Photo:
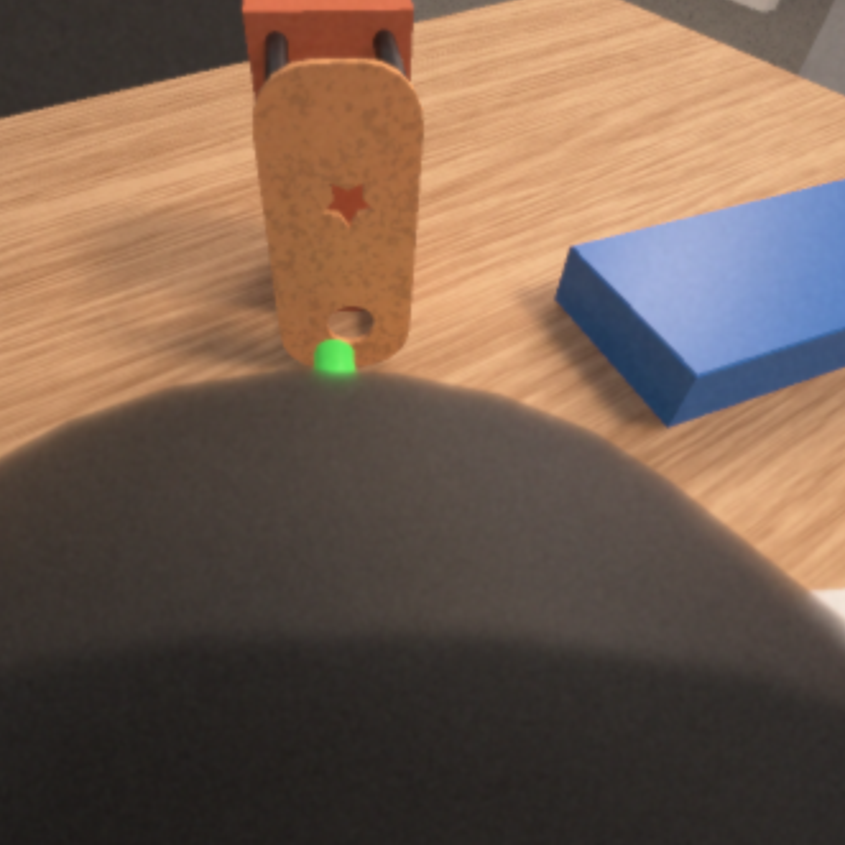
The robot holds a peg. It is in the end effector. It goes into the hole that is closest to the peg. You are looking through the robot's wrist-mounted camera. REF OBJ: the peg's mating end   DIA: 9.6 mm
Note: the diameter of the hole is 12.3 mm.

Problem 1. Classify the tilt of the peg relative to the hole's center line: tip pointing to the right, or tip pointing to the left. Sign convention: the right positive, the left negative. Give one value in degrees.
3
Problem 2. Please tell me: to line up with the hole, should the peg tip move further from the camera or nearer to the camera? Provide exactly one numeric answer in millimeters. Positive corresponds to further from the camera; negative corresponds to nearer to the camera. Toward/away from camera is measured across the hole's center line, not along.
1
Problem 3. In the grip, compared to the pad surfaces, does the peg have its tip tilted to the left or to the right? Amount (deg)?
Hard to tell from this view: probably between 15 degrees left and 20 degrees right. A closer look or another angle would help.
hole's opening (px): x=351, y=325
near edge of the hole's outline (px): x=349, y=306
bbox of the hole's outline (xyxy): [327, 306, 374, 342]
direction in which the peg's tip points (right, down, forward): [-0.06, -0.77, 0.63]
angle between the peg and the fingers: 31 degrees
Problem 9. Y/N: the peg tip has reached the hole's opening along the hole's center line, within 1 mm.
no
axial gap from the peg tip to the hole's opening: 11 mm
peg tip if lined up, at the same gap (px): x=354, y=355
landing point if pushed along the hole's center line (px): x=331, y=323
